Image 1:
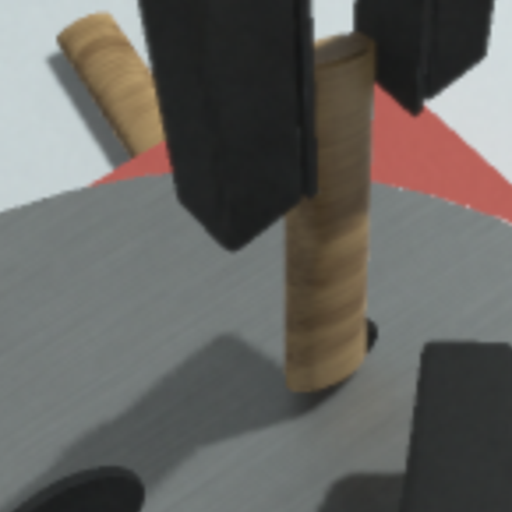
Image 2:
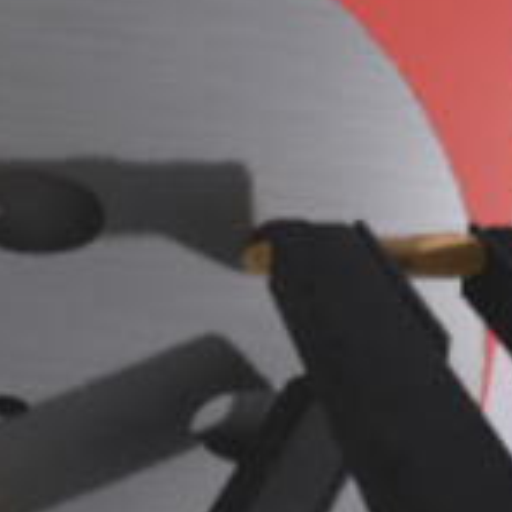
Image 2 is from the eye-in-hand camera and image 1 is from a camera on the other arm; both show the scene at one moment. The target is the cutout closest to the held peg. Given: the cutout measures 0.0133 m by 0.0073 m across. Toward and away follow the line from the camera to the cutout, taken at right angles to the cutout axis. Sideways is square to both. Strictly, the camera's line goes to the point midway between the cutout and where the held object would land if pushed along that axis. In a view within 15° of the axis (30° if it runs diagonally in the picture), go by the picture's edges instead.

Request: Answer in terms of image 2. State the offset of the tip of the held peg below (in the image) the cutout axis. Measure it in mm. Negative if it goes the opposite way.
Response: 4
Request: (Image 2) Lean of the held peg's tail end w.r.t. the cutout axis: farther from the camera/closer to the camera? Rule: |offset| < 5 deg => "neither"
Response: farther
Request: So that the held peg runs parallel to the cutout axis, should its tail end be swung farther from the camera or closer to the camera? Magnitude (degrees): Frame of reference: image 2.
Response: closer, 10 deg
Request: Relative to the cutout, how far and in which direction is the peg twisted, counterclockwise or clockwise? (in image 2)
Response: It's twisted 5° counterclockwise.
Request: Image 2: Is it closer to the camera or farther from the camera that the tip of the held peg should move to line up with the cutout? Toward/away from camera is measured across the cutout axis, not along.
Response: farther
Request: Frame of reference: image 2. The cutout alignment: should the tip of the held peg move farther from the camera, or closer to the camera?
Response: farther
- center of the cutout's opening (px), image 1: (331, 351)
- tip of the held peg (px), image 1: (325, 371)
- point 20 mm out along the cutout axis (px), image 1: (314, 251)
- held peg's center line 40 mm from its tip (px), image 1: (330, 75)
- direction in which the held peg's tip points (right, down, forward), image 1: [-0.07, 0.79, 0.60]
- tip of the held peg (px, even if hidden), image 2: (275, 260)
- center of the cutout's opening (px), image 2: (293, 241)
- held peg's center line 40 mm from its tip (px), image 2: (437, 256)
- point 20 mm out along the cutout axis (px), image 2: (330, 261)
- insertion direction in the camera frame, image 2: [-0.06, -0.09, 0.99]
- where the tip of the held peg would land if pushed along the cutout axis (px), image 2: (272, 259)
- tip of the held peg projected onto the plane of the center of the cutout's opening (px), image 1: (326, 378)
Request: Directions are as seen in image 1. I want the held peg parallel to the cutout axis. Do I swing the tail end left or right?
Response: left
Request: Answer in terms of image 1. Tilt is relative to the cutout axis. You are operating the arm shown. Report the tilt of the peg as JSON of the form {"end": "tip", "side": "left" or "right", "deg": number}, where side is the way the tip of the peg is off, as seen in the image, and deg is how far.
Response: {"end": "tip", "side": "left", "deg": 8}
